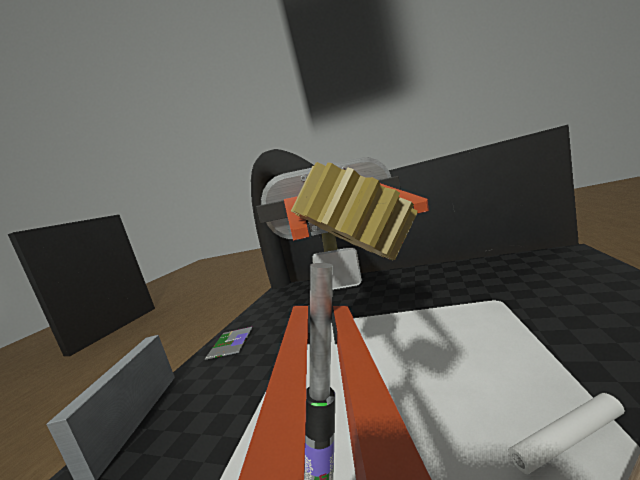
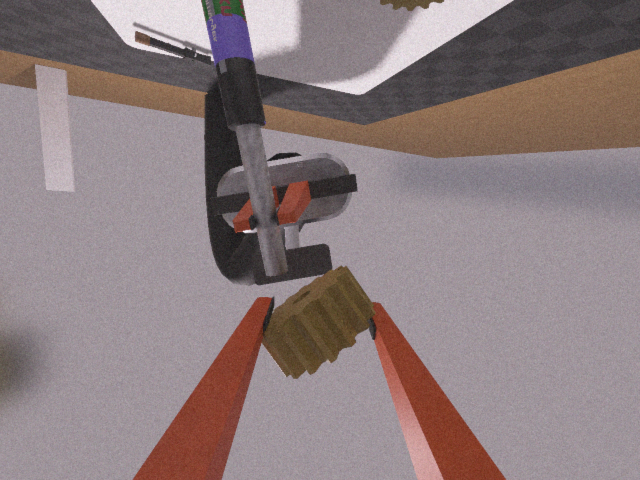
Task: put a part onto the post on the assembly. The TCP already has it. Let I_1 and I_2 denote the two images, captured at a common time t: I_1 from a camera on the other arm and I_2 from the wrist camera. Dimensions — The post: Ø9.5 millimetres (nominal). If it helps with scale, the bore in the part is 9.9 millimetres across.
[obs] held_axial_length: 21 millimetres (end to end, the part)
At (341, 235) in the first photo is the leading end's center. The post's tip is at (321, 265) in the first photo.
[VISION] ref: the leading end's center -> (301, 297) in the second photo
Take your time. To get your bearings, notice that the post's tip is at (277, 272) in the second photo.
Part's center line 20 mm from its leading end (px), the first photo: (362, 193)
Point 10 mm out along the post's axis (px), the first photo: (322, 242)
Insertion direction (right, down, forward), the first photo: [-0.01, 0.99, 0.15]
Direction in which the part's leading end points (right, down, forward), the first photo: [-0.43, 0.90, -0.01]
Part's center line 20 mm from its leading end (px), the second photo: (327, 334)
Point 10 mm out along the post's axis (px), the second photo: (281, 294)
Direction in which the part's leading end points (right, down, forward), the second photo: [-0.57, -0.82, -0.04]
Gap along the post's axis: 12.5 mm
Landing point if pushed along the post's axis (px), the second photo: (296, 269)
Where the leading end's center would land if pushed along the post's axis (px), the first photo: (341, 264)
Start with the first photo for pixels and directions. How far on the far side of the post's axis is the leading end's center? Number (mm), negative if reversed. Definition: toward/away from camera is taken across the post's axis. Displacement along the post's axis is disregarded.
1.9
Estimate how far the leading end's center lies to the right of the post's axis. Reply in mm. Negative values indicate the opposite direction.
8.2
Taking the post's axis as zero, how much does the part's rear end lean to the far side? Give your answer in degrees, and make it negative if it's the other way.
10
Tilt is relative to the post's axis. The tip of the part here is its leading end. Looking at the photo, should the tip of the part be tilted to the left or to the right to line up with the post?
To the right.
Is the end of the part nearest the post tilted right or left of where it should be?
left
